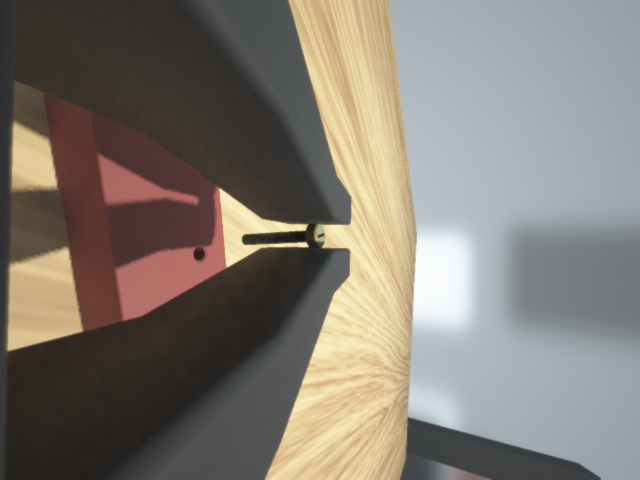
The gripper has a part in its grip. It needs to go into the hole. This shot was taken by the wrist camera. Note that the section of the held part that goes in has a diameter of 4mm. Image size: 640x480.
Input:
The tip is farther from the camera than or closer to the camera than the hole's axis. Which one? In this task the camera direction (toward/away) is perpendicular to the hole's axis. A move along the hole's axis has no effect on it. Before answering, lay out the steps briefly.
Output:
Tip at [245, 239], hole at [200, 253]
Gap along the axis ≈ 16.7 mm
Pushed straight in, it lands at [208, 238]
Its miss has a component of 7.4 px farther from the camera
Scale that way ≈ 2.22 px/mm
Offset = 7.4 / 2.22 = 3.3 mm
Answer: farther
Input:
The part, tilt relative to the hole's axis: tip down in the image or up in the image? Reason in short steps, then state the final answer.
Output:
Tip at [245, 239]
20 mm back along its center line: [295, 236]
If it were straight, that would be at [296, 240]
The difference has a component of 4.0 px up in the image
At about 3.17 px/mm, that's 4.0 / 3.17 = 1.3 mm
Its tail end leans asin(1.3 / 20) = 4° that way, so its tip points down in the image
Answer: down
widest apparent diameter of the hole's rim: 14 px
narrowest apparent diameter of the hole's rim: 11 px
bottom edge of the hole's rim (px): [200, 260]
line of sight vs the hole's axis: 42°
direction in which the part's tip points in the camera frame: [-0.92, 0.04, 0.39]
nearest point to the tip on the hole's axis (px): [237, 255]
